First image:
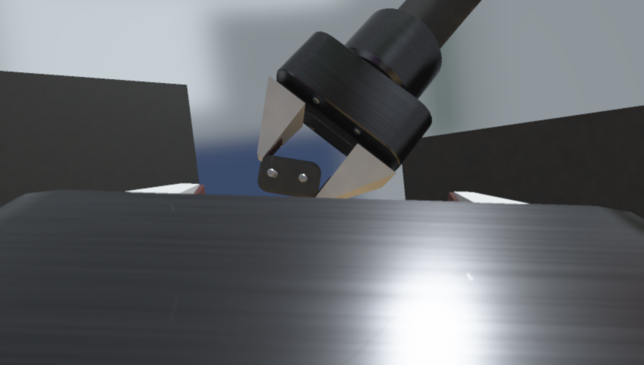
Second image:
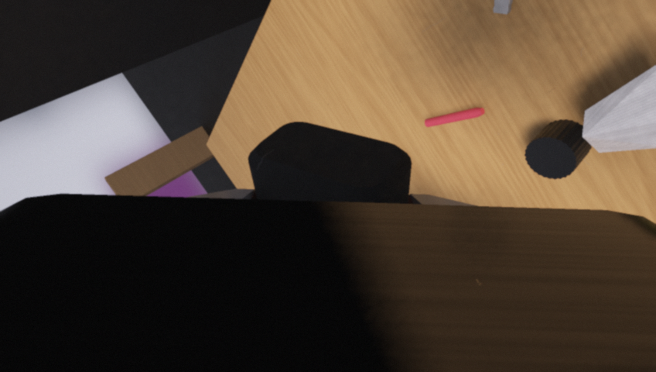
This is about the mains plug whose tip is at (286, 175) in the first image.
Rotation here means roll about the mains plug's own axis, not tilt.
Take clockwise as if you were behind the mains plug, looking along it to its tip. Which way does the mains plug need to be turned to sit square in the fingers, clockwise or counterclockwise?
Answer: Counterclockwise
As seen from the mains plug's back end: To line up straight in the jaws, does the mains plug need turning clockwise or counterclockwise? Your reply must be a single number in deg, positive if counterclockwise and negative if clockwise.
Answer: 29
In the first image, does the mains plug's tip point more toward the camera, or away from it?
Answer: Toward
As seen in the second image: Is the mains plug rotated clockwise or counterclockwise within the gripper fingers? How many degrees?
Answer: 29 deg clockwise
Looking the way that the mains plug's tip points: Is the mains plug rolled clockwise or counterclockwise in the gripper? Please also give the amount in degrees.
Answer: 29 deg clockwise
